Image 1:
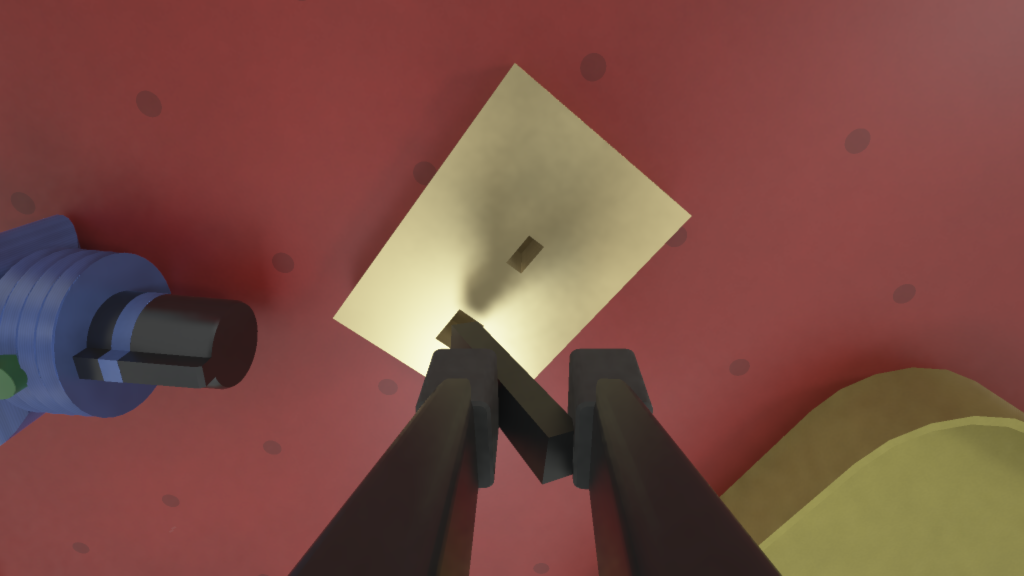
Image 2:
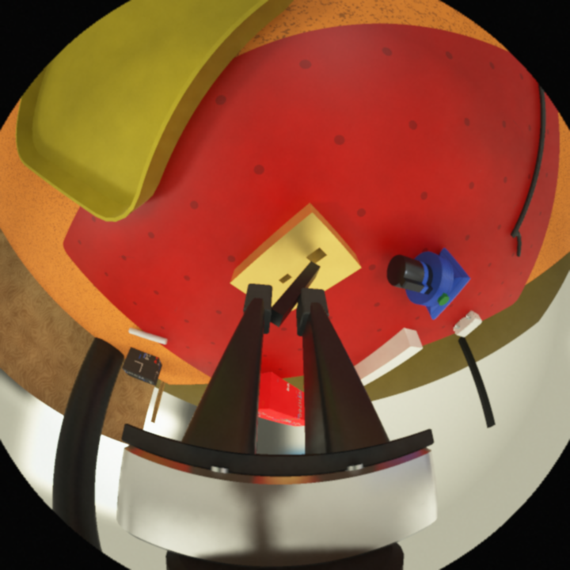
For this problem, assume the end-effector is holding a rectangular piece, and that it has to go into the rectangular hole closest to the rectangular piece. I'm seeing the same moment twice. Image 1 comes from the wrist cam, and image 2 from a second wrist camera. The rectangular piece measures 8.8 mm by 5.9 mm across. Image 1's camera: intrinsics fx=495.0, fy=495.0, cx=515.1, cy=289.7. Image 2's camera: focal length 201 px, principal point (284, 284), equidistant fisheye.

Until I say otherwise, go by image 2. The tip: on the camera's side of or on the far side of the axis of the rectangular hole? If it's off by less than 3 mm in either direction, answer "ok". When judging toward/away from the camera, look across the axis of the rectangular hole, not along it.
ok

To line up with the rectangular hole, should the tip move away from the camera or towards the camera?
Towards

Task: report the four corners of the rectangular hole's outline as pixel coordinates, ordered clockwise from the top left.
(305, 257), (319, 247), (327, 255), (313, 264)

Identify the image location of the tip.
(313, 269)

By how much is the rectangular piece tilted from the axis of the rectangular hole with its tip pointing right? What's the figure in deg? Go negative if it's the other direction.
26.8

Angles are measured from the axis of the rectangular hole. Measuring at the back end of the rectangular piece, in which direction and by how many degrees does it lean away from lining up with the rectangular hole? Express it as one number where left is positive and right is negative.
+26.8°

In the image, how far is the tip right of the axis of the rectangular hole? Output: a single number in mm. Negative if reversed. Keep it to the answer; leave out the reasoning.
-3.0

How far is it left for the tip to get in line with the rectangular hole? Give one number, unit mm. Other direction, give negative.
-3.0

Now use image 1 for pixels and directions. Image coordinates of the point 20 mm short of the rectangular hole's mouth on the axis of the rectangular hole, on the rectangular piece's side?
(447, 381)

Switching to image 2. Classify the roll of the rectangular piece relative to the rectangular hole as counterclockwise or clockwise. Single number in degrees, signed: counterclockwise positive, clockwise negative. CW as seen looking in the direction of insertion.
32.3

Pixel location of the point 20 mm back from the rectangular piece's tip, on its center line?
(296, 291)

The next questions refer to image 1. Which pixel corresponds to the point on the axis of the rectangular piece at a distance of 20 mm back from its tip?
(505, 390)

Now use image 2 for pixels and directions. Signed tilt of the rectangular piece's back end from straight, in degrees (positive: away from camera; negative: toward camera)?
-10.4°

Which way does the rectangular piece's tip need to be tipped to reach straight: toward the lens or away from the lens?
Toward the lens, by 10.4°.

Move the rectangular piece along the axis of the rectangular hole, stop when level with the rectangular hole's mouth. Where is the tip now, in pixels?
(311, 259)

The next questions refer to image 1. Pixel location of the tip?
(463, 341)

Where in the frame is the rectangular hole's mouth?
(459, 332)

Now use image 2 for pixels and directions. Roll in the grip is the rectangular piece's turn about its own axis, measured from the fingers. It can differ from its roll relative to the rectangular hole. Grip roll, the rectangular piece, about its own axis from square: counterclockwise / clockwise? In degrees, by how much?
7.0° clockwise

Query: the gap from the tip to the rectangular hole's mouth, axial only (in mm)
9.1

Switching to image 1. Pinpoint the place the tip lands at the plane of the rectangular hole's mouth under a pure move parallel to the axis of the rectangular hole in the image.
(468, 321)

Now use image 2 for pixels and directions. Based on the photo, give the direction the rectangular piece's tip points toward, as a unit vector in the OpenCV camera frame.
[0.49, -0.55, 0.67]

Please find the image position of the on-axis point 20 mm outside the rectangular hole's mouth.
(320, 279)

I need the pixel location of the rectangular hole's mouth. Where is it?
(316, 256)

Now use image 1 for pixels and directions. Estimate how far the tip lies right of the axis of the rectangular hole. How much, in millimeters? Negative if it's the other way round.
1.4

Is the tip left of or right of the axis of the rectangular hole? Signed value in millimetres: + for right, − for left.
1.4

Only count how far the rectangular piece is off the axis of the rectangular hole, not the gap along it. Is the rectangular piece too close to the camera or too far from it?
Too close

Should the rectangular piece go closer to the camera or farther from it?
Farther
